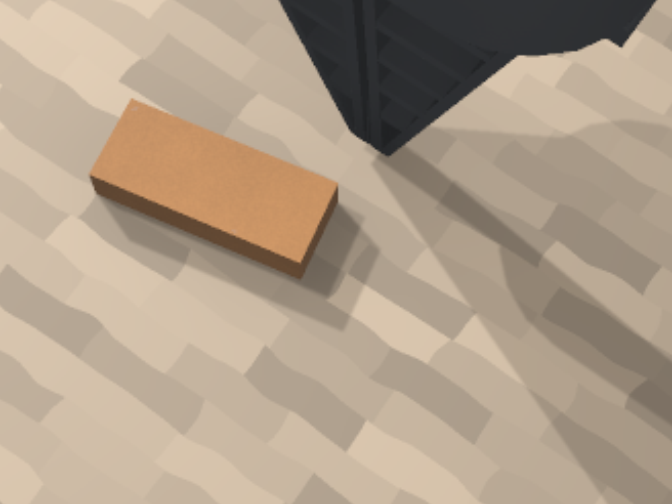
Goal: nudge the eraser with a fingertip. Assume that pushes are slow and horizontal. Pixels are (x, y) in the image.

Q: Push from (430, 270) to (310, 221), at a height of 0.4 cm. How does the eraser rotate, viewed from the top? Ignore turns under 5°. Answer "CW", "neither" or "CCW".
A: neither
